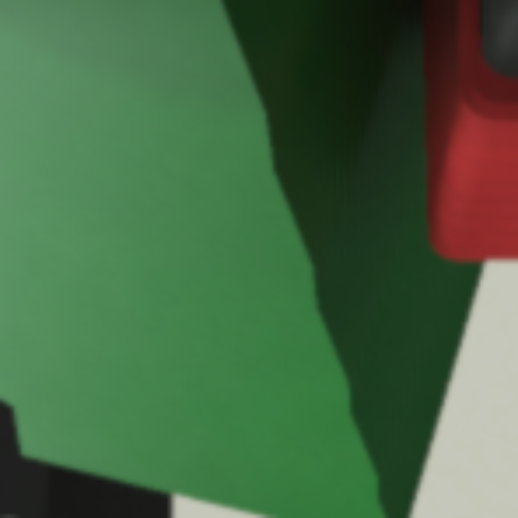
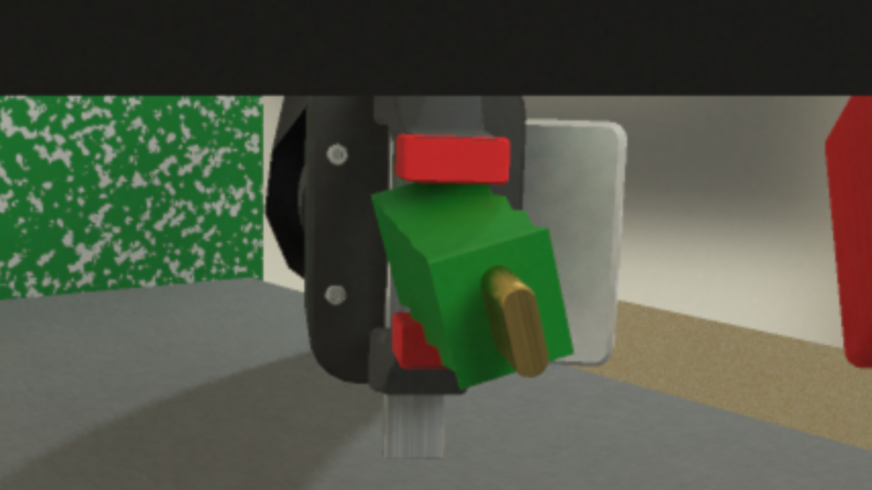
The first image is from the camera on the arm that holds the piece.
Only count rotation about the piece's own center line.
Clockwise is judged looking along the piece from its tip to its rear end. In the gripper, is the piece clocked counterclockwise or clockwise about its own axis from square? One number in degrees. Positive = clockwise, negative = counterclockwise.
-17.4
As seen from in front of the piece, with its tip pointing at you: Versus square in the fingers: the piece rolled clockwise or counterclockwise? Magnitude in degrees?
counterclockwise, 17.4°
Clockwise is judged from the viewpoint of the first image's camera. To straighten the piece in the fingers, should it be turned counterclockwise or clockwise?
counterclockwise
